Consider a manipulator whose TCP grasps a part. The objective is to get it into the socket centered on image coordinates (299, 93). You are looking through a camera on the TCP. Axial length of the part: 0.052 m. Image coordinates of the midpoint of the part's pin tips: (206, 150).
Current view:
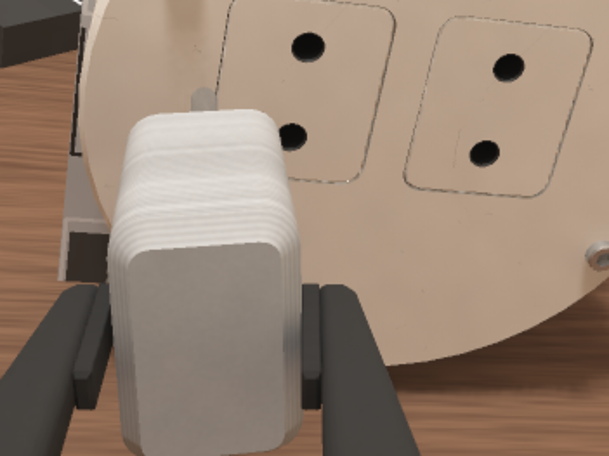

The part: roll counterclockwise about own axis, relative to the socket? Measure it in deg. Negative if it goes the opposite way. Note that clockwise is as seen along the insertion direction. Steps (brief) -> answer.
Across its tip, its midline runs from (193, 151) to (218, 149)
Matched to the socket, that would run from (194, 149) to (218, 151)
So it's rolled about 10° counterclockwise
So: 10
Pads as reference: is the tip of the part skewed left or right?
left
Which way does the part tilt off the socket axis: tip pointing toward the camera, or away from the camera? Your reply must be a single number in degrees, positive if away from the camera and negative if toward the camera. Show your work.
If it were straight, the part would be seen about 33° from end-on
It's seen about 26° from end-on
Its rear end leans 33 - 26 = 7° toward the camera, so its tip points away from the camera
So: 7
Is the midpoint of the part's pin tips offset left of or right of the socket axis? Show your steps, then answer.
Tip at (206, 150), socket at (299, 93)
Gap along the axis ≈ 13.9 mm
Pushed straight in, it lands at (205, 108)
Its miss has a component of 95.5 px left
Scale that way ≈ 5.45 px/mm
Offset = 95.5 / 5.45 = 17.5 mm
So: left
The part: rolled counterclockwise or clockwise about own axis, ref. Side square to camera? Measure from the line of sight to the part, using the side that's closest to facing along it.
counterclockwise
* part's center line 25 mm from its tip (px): (207, 228)
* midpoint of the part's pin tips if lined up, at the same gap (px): (308, 133)
